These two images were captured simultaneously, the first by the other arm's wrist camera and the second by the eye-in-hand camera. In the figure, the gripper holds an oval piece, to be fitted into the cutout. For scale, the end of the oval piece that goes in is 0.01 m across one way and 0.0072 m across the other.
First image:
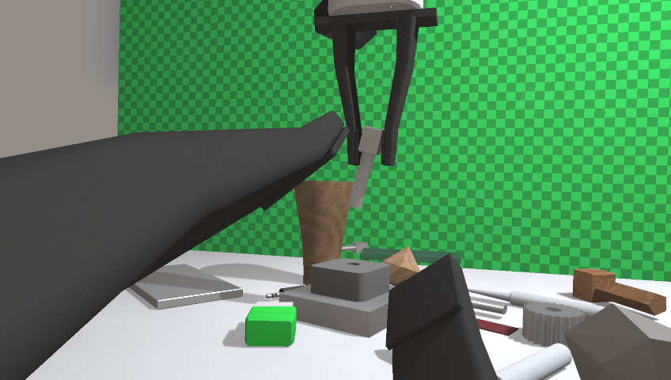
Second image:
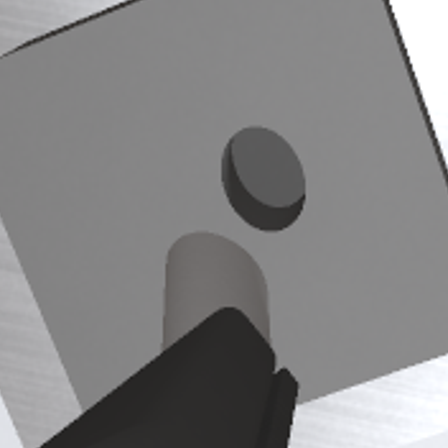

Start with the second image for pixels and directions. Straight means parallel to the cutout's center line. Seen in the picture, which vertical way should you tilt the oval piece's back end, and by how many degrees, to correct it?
Up, 15°
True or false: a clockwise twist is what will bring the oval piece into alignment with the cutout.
True
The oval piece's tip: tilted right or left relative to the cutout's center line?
Left
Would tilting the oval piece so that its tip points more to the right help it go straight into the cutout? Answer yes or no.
yes
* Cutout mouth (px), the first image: [353, 263]
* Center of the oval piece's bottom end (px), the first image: [354, 207]
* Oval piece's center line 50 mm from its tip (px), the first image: [371, 143]
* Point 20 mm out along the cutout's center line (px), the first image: [354, 237]
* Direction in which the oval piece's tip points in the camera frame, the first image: [-0.25, 0.95, 0.16]
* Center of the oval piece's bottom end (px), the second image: [217, 279]
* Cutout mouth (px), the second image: [263, 179]
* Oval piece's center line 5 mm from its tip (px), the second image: [217, 309]
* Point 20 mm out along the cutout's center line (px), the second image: [248, 218]
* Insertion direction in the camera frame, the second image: [0.13, -0.34, 0.93]
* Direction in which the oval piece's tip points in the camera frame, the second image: [0.03, -0.57, 0.82]
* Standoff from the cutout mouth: 43.3 mm
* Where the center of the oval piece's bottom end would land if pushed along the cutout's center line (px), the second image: [256, 182]
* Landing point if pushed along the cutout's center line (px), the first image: [352, 264]
